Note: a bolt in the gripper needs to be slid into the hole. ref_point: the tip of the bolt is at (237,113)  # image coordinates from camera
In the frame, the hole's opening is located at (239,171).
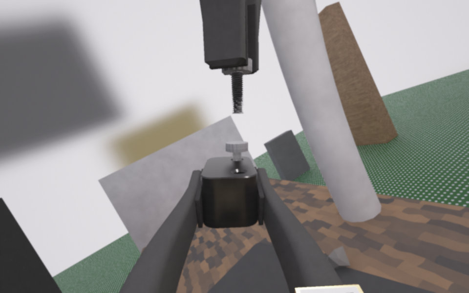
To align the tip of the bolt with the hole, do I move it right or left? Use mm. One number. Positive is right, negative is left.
0.0

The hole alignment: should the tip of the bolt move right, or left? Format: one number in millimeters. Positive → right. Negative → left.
0.0
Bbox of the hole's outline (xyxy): [233, 169, 245, 173]
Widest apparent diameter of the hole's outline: 12 px
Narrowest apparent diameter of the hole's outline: 3 px
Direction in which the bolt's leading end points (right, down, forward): [0.03, 0.99, 0.17]
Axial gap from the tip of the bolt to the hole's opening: 29.1 mm
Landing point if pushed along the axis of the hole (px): (239,171)
